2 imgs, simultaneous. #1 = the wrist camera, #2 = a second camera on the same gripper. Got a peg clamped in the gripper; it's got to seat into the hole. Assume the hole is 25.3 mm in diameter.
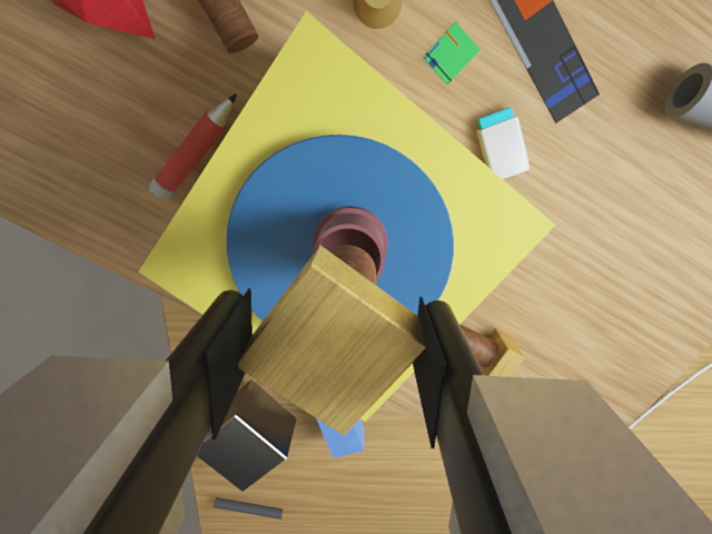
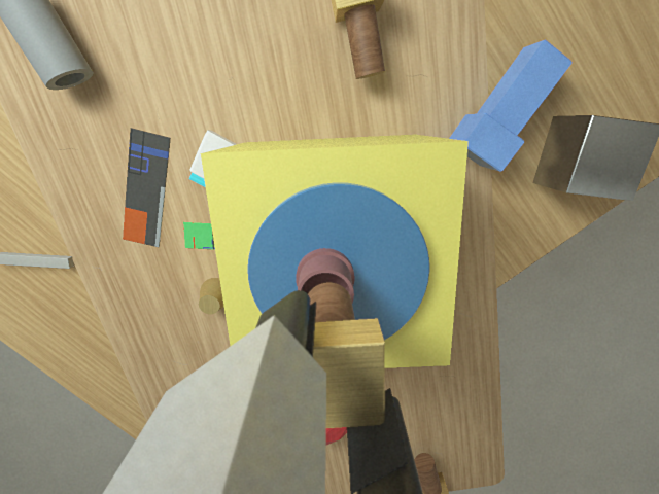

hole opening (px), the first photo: (348, 259)
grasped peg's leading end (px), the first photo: (346, 273)
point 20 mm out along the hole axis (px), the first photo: (345, 278)
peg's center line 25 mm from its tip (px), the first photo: (340, 301)
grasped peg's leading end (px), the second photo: (328, 303)
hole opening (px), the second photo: (325, 295)
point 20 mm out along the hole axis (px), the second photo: (325, 316)
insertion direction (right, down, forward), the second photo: [-0.01, -0.33, 0.95]
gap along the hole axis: 10 mm
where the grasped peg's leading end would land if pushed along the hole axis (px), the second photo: (328, 294)
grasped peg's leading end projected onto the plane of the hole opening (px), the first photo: (347, 264)
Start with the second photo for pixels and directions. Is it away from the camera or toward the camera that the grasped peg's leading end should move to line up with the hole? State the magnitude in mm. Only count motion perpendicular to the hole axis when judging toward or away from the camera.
1 mm away
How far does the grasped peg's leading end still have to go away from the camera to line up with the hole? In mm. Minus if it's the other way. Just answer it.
+1
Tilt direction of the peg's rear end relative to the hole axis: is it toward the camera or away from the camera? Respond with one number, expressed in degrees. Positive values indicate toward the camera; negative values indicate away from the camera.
-1
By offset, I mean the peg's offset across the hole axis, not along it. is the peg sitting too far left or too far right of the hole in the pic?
too far right
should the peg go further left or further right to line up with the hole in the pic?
further left
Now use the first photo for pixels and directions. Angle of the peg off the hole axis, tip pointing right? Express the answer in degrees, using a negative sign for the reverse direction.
+1
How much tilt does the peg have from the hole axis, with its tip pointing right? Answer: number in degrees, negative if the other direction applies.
+1
